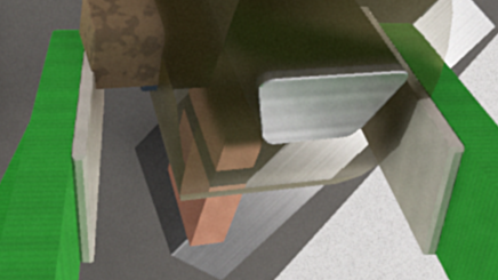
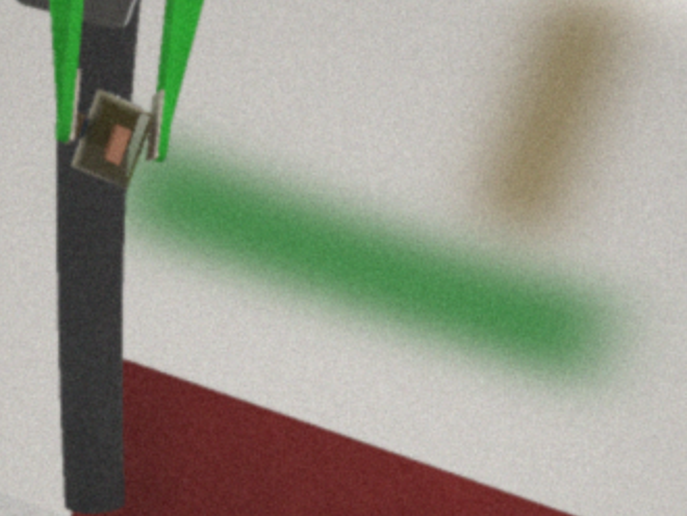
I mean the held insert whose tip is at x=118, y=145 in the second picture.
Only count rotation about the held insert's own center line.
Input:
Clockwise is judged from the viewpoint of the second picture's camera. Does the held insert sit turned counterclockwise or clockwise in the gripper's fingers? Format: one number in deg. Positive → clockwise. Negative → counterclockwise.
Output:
+11
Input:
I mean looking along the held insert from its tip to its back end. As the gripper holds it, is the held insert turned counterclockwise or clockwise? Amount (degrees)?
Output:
Clockwise, 11 degrees
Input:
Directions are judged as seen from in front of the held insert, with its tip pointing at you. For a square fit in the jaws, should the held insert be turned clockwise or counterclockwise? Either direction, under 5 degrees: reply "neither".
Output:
Counterclockwise
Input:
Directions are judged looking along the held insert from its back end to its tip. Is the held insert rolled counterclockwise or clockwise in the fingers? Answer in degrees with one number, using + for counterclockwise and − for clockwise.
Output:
+11
